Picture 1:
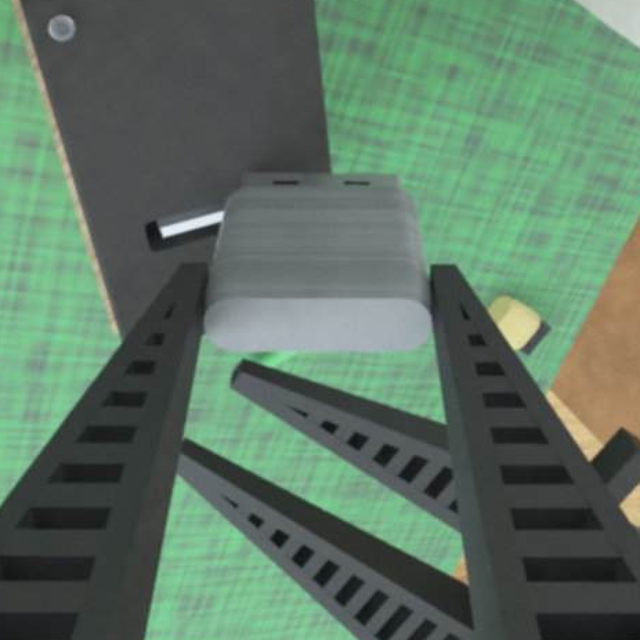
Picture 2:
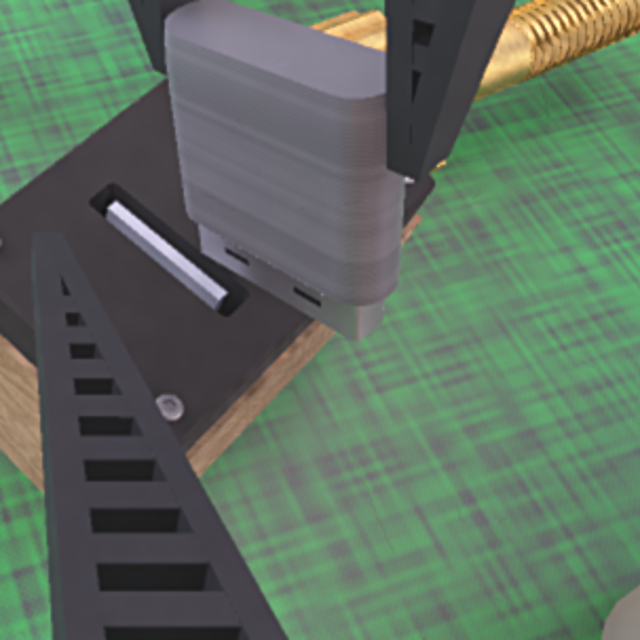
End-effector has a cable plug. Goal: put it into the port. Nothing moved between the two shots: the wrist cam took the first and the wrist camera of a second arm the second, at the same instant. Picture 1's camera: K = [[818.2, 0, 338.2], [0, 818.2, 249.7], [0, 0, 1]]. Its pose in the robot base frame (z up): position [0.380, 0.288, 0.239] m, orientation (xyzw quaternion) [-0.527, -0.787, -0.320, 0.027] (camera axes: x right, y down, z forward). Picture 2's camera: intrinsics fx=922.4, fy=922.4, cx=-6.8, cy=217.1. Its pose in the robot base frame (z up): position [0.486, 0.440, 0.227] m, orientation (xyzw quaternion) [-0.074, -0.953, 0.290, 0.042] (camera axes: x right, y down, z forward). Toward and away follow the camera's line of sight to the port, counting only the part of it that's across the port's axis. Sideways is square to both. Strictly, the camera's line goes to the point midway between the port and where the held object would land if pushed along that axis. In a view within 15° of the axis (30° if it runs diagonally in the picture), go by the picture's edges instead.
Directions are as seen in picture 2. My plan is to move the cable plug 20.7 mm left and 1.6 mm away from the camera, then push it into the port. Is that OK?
Not yet. Swing the cable plug's tail end 21° right and 7° towards the camera, pivoting on its leading end. Twist it 5° counterclockwise, as seen from its tail end. Then make that move, and guide it straight in.
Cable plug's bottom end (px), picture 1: [321, 187]
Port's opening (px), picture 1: [223, 217]
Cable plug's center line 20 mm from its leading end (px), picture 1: [320, 239]
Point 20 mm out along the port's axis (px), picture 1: [251, 263]
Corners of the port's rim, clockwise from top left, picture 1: [143, 223], [293, 182], [297, 212], [151, 253]
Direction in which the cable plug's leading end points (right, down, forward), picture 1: [0.00, -0.55, 0.83]
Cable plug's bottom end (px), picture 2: [286, 282]
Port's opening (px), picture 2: [166, 246]
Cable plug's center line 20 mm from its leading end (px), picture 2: [282, 190]
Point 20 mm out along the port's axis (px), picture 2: [190, 180]
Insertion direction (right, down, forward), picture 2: [-0.04, 0.56, 0.83]
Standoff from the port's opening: 7.3 mm
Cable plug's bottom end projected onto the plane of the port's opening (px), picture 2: [273, 304]
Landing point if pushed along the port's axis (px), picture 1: [309, 173]
